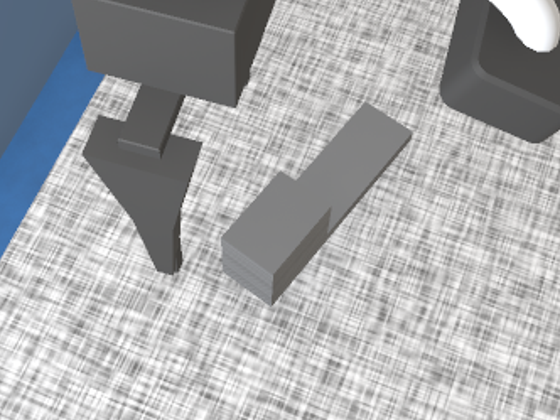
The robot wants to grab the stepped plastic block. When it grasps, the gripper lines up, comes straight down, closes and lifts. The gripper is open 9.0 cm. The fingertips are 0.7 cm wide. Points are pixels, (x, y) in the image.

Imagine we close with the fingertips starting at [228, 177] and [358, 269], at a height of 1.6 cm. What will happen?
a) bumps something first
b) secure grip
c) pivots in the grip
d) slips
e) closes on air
b
